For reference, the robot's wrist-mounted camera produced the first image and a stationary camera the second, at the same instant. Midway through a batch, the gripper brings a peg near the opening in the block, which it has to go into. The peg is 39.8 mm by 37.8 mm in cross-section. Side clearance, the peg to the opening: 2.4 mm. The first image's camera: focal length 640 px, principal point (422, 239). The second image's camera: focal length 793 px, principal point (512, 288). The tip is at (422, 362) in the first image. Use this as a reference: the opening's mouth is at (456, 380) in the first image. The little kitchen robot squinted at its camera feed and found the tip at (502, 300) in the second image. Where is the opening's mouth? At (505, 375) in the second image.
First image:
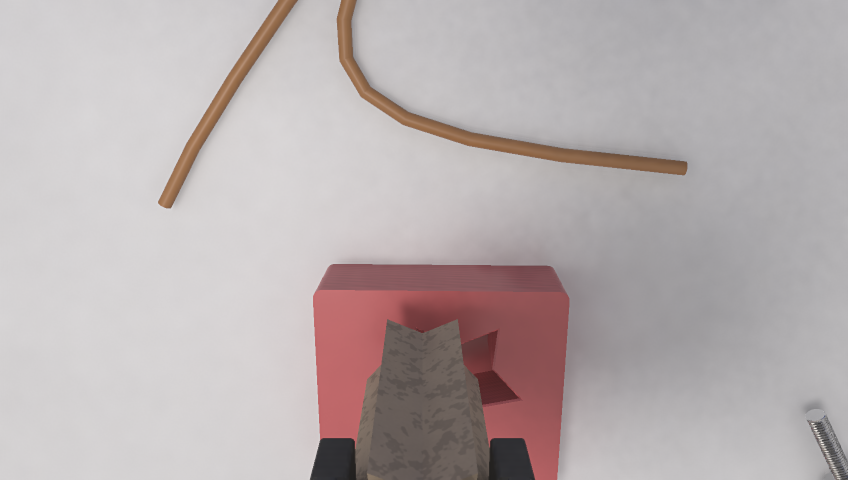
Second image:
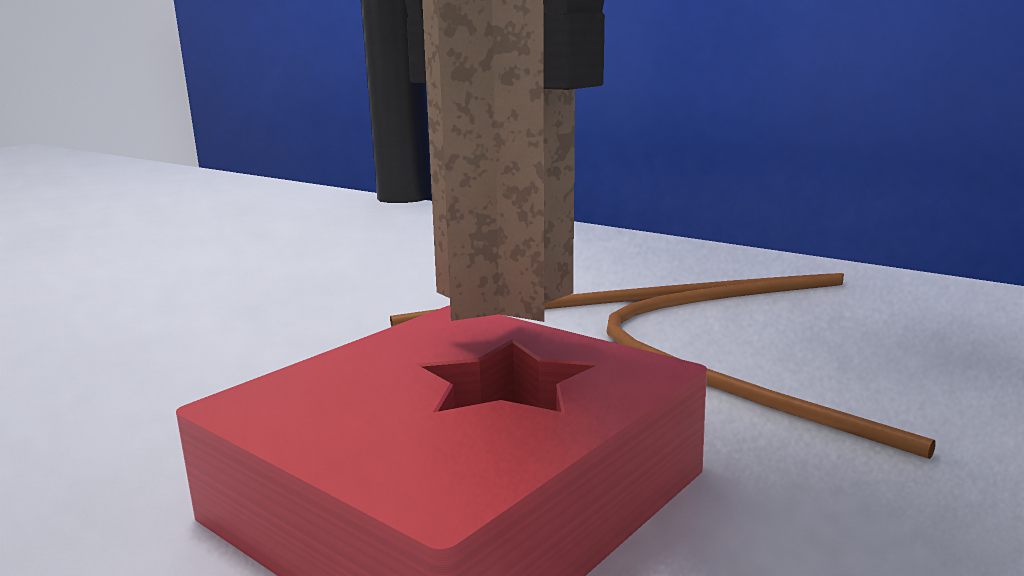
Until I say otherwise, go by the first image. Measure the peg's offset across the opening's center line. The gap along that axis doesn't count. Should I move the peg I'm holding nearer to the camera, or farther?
I should move it farther.
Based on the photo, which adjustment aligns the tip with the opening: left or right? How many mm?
right, 12.7 mm
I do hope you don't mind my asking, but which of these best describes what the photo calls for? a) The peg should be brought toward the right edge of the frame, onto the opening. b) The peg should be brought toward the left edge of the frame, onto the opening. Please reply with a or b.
a
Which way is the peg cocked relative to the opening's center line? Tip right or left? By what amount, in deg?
left, 2 deg
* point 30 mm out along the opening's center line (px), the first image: (459, 423)
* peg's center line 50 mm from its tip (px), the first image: (422, 446)
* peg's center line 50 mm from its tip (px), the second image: (498, 120)
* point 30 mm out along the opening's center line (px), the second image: (501, 266)
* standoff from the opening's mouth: 14.6 mm
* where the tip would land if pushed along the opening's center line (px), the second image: (504, 348)
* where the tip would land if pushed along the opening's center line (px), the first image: (423, 344)
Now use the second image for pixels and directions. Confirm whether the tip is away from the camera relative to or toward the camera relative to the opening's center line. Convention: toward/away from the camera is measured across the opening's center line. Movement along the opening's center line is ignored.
away
